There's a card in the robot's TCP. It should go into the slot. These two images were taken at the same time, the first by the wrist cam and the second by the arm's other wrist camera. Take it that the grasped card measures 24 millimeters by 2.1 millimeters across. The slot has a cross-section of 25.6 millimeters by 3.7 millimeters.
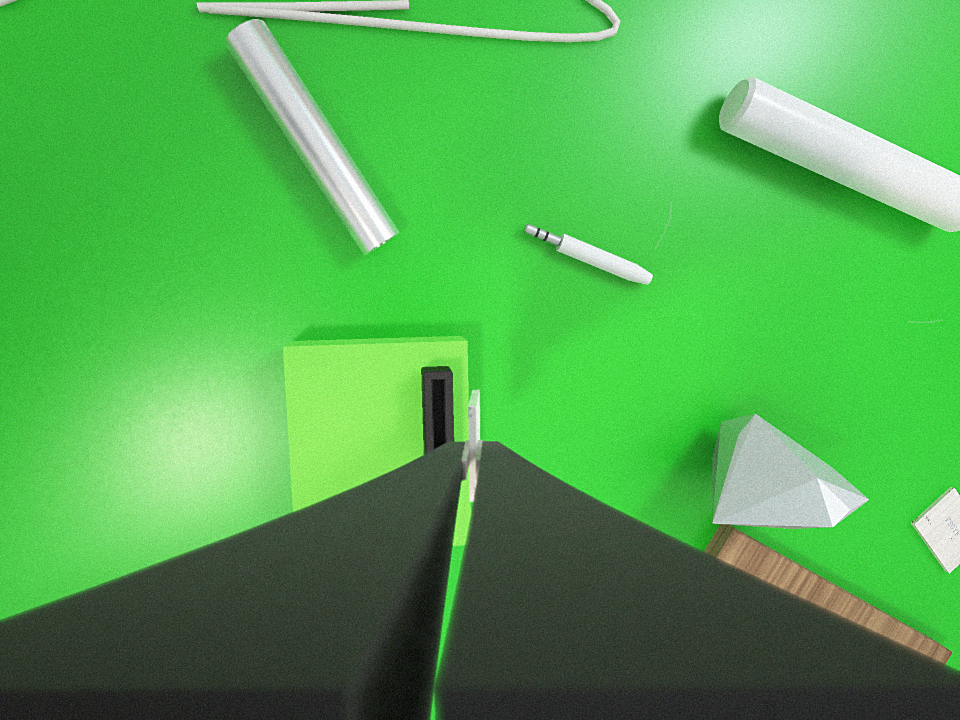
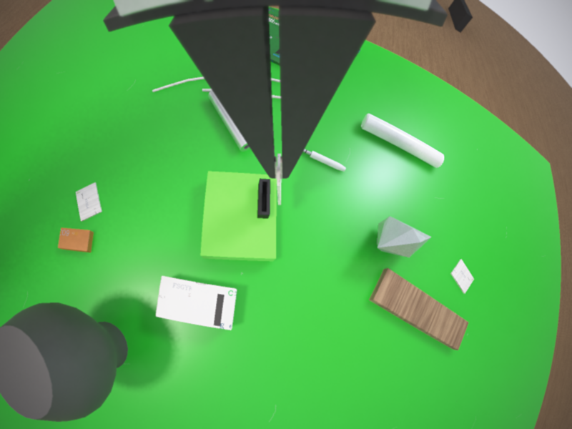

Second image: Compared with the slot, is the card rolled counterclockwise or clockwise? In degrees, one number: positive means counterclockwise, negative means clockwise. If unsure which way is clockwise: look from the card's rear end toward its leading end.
0
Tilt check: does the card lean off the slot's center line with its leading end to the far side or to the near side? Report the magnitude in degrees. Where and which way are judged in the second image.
near side, 1 deg
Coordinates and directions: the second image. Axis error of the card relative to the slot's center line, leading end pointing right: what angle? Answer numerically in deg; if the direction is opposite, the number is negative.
+11
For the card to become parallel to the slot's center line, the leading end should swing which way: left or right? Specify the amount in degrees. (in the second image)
left, 11 deg
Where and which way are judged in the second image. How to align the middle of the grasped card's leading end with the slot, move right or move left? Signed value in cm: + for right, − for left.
-0.95
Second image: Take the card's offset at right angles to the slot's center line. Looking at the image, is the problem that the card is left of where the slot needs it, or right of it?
It's right of it.
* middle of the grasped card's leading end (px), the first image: (476, 429)
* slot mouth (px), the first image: (439, 419)
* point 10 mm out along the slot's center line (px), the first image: (442, 426)
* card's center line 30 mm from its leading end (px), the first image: (473, 452)
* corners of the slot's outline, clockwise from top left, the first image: (432, 380), (444, 379), (445, 457), (434, 458)
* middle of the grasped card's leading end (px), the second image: (279, 190)
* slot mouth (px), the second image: (264, 196)
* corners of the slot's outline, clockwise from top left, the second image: (262, 181), (267, 181), (266, 211), (261, 211)
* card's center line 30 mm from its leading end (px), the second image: (278, 170)
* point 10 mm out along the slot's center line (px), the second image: (265, 191)
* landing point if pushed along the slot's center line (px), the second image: (276, 197)
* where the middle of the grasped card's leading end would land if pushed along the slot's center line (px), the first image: (469, 418)
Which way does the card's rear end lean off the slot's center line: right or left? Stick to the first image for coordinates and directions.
left
